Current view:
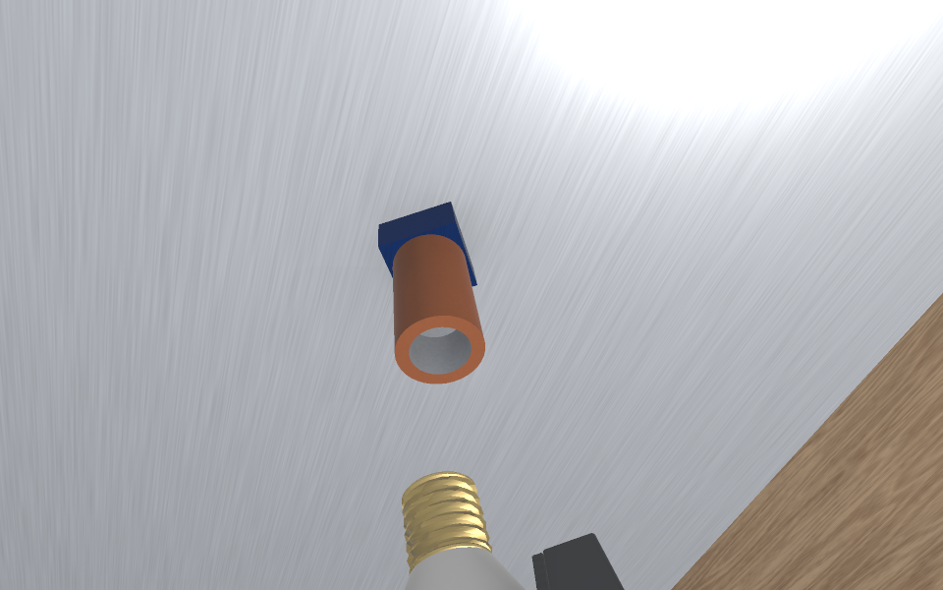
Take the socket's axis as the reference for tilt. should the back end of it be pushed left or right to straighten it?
left
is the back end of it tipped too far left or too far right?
right
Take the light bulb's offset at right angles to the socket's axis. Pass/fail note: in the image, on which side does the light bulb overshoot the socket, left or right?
Left
